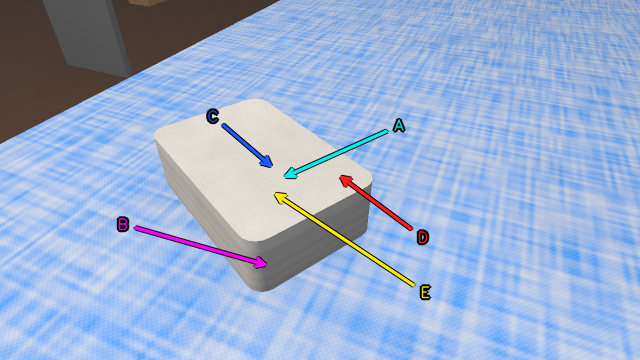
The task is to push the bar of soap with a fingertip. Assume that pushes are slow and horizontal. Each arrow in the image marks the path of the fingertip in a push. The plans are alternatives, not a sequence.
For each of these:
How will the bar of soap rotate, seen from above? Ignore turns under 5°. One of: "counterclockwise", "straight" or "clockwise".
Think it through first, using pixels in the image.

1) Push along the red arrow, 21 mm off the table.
Center of mass: [258, 178]
Path: [410, 228] to [341, 177]
Looking along the push, its line passes 22 mm right of the center of mass.
Pushing on the right turns it counterclockwise.
Answer: counterclockwise

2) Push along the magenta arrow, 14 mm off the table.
Center of mass: [258, 178]
Path: [135, 227] to [264, 264]
Looking along the push, its line passes 44 mm right of the center of mass.
Pushing on the right turns it counterclockwise.
Answer: counterclockwise
